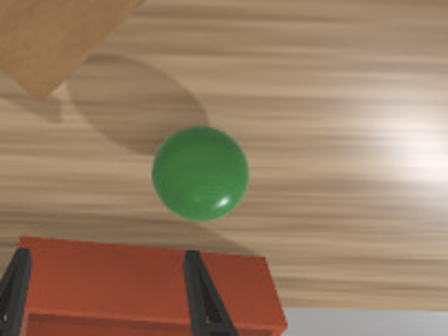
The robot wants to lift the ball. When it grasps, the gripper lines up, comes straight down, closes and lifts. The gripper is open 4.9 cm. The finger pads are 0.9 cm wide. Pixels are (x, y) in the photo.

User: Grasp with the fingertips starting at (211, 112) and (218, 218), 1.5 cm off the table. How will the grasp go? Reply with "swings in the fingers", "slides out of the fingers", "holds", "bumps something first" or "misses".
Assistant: holds
